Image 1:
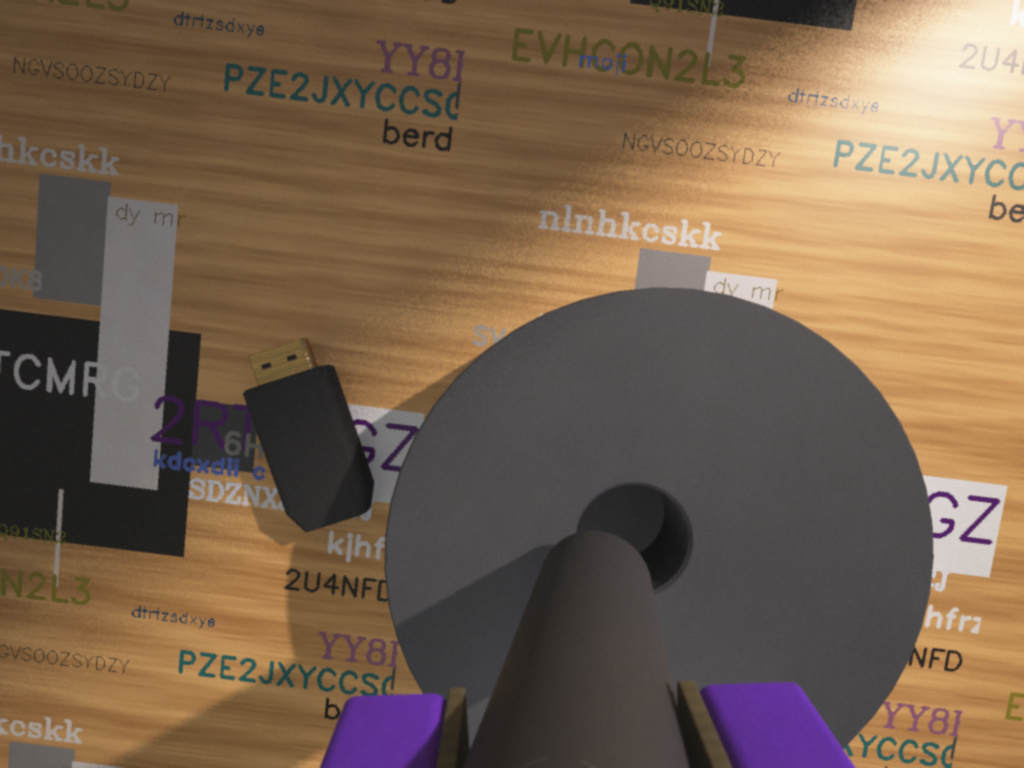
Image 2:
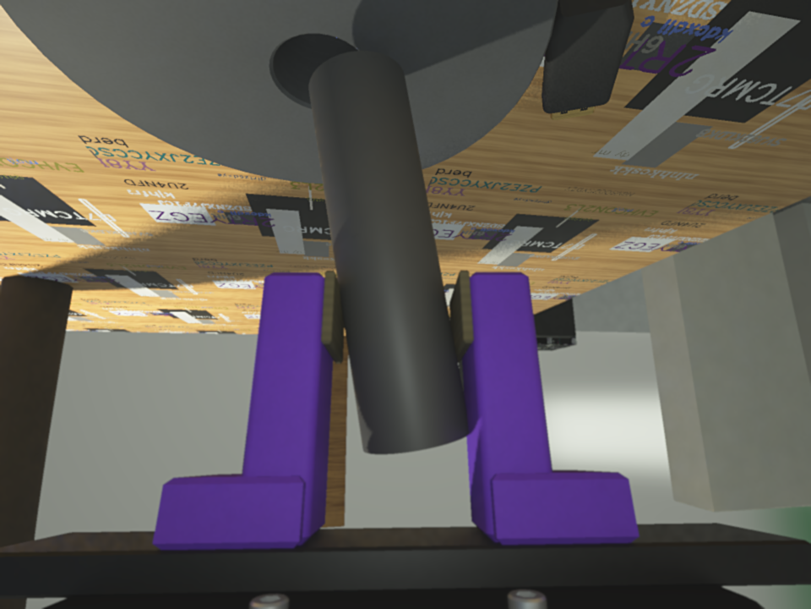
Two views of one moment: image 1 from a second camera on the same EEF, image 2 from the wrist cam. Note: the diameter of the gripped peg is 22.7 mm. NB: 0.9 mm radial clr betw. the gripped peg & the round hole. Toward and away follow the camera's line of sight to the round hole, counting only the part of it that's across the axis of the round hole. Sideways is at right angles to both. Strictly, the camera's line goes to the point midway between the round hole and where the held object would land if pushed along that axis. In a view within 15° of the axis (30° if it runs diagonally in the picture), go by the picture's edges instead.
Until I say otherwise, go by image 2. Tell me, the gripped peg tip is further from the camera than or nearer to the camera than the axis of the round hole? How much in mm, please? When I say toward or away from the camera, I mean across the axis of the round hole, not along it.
7.6 mm nearer
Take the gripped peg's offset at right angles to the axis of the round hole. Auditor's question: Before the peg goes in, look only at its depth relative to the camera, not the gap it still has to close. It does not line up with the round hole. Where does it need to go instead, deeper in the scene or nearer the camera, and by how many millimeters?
Deeper in the scene, 7.6 mm
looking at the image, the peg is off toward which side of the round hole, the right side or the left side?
the right side
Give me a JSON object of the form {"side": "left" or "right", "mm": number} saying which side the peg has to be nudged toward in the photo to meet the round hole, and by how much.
{"side": "left", "mm": 8.4}
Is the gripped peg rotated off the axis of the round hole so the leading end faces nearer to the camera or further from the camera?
nearer
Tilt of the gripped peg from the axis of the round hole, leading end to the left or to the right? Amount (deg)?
10° left
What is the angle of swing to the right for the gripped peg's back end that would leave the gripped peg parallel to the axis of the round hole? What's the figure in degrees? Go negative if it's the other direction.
-10
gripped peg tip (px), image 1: (594, 586)
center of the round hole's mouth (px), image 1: (632, 541)
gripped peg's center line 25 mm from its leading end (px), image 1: (590, 639)
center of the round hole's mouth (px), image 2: (323, 77)
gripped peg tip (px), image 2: (357, 86)
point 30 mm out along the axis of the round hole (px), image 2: (318, 184)
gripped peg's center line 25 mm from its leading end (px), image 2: (374, 186)
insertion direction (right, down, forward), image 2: [-0.01, -0.97, 0.23]
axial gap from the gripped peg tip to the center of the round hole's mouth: 8.1 mm
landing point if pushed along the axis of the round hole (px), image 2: (358, 58)
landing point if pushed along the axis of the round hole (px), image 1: (589, 570)
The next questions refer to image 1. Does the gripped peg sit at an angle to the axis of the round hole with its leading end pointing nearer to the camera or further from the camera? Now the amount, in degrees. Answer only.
8° further
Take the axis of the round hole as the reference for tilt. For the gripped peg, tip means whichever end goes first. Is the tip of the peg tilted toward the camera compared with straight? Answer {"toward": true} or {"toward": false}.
{"toward": false}
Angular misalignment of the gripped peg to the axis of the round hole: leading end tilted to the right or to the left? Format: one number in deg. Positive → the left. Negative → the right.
-7
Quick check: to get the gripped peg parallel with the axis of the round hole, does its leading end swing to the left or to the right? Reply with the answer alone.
left
